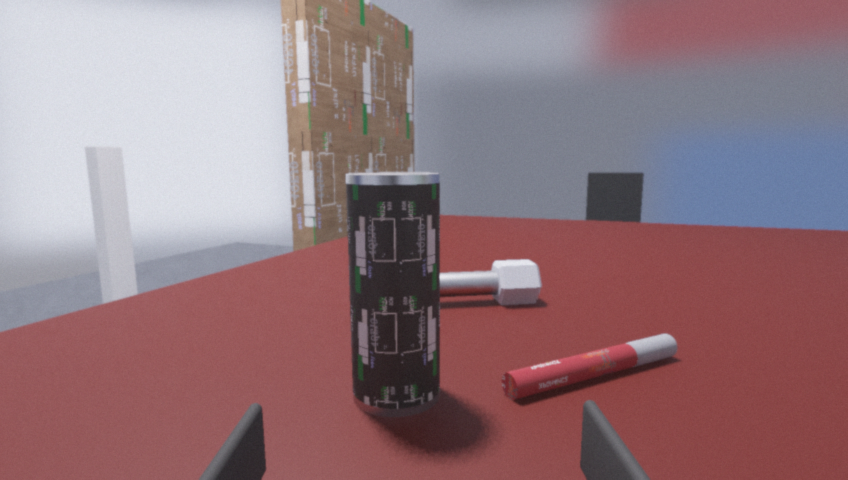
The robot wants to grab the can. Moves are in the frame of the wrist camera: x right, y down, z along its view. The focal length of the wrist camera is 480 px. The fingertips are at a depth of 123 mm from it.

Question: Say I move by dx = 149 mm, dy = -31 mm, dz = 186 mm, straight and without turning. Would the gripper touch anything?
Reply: No

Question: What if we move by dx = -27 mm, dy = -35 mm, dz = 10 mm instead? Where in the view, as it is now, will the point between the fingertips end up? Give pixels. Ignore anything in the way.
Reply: (325, 296)

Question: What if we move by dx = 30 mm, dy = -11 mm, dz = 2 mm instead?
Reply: (537, 391)
